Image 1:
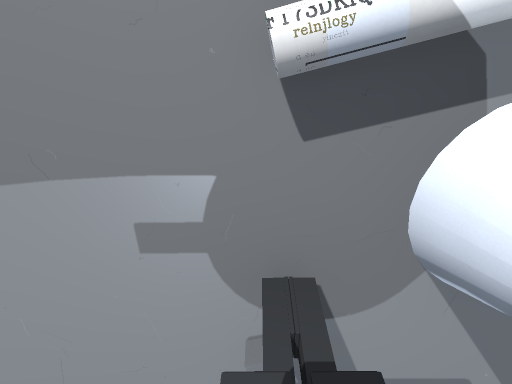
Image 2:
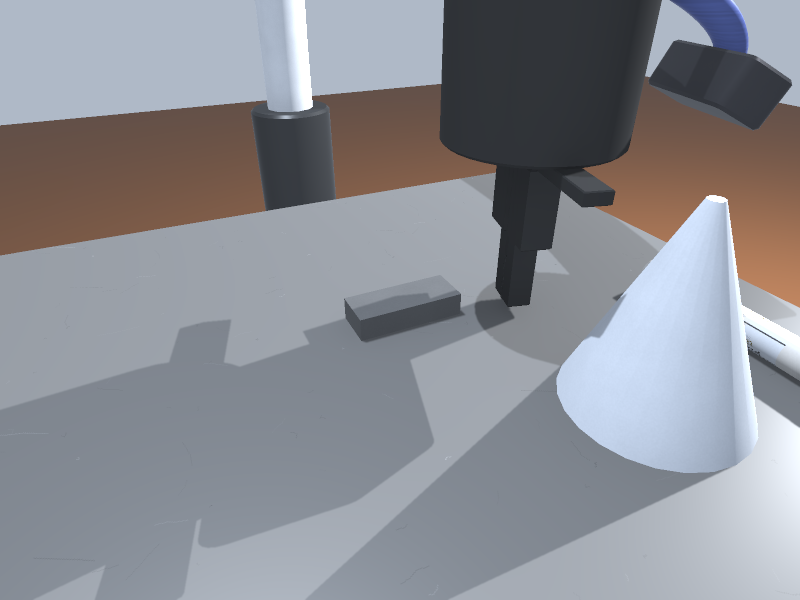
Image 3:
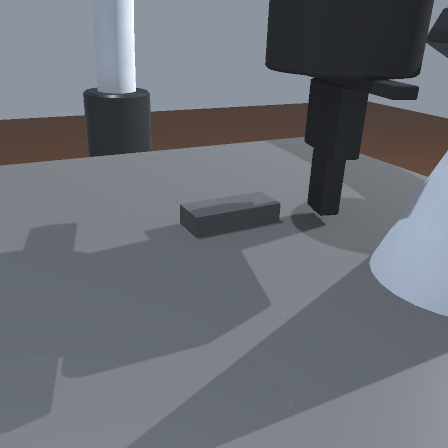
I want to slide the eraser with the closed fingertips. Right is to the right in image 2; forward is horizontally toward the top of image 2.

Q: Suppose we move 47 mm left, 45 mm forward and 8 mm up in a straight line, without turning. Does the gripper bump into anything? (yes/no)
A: no
